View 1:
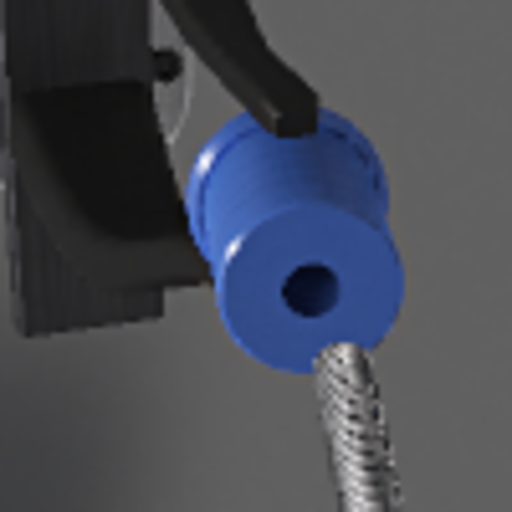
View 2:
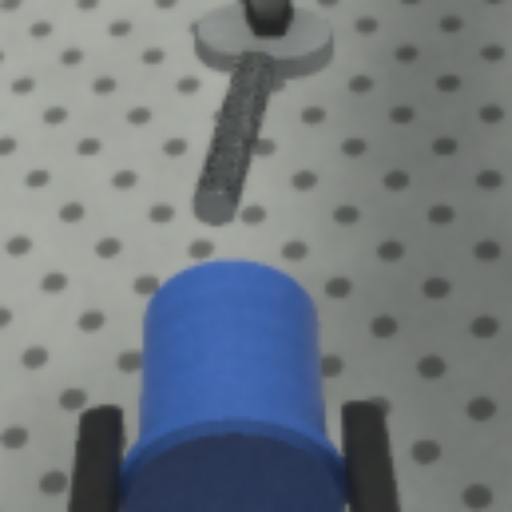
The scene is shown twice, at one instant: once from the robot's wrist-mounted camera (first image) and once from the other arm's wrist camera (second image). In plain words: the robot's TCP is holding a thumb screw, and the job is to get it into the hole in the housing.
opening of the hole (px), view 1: (311, 290)
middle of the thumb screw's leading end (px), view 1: (342, 365)
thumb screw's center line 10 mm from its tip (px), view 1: (356, 440)
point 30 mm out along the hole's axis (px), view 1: (352, 445)
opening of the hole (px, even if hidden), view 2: (230, 324)
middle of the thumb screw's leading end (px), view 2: (213, 209)
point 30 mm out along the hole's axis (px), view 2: (228, 144)
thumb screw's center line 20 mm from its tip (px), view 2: (245, 102)
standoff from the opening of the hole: 19.0 mm
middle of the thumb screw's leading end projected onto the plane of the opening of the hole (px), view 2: (213, 328)
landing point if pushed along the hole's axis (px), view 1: (317, 273)

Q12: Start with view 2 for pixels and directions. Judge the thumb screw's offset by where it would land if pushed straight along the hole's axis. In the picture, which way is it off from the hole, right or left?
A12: left

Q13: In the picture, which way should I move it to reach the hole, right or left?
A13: right

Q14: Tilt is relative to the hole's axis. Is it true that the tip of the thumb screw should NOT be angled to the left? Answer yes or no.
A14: yes

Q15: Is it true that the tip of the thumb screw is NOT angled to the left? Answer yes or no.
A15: no

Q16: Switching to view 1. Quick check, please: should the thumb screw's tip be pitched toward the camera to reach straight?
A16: No
